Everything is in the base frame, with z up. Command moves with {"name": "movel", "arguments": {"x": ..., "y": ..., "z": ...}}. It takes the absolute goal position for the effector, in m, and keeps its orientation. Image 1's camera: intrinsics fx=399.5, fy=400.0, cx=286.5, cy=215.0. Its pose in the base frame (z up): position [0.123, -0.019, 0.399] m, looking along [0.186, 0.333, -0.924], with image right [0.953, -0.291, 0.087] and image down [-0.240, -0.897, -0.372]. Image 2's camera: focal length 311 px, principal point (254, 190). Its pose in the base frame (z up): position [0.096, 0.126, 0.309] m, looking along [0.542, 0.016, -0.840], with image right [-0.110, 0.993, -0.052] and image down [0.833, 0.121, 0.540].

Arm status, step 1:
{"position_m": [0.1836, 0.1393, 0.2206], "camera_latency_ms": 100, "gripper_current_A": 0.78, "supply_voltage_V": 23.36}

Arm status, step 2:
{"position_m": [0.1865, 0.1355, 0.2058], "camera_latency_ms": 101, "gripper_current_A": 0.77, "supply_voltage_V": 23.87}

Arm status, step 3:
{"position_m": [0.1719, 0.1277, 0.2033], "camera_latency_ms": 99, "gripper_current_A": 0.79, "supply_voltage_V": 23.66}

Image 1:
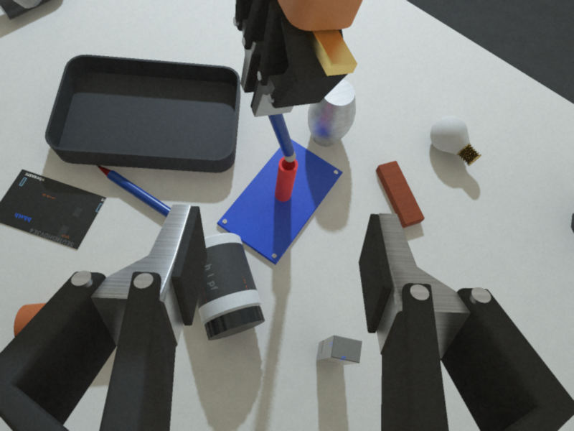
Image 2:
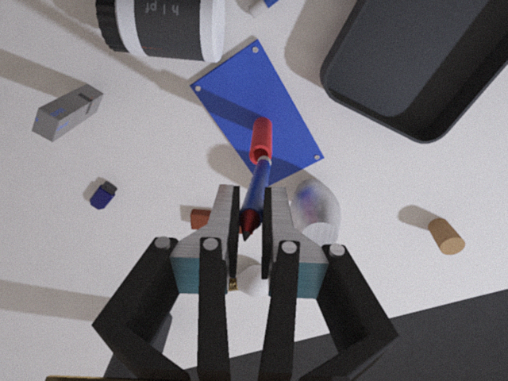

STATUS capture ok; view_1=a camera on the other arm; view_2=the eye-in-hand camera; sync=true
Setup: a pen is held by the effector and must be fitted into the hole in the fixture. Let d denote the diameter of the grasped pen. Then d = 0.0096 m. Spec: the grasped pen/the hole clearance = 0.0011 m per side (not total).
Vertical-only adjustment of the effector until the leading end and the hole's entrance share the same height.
{"name": "movel", "arguments": {"x": 0.1719, "y": 0.1277, "z": 0.1978}}
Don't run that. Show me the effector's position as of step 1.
[0.1836, 0.1393, 0.2206]
